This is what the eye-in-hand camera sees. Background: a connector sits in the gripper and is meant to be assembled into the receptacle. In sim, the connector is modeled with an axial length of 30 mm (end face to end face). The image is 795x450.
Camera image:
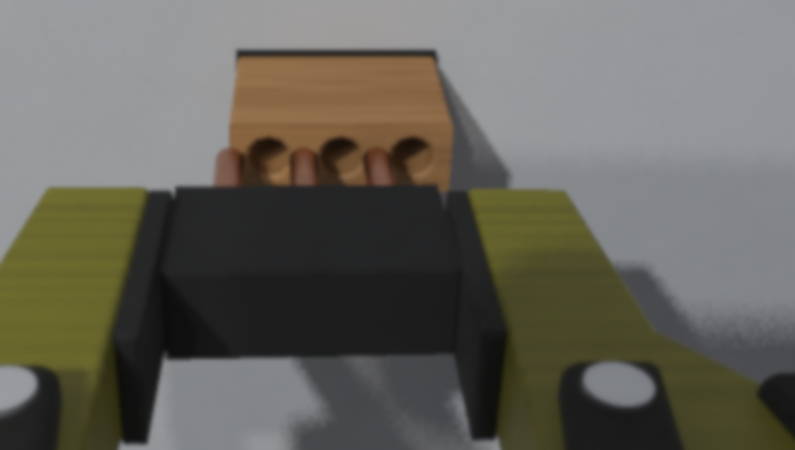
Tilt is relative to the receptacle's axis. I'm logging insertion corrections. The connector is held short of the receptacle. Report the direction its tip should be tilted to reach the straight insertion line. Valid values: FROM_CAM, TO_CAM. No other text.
TO_CAM

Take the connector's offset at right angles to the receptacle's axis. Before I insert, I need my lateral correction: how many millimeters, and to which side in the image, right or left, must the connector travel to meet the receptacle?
4.2 mm, right

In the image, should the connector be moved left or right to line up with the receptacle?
Right

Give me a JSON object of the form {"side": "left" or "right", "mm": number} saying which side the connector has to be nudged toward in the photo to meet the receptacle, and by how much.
{"side": "right", "mm": 4.2}

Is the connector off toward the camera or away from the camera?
toward the camera
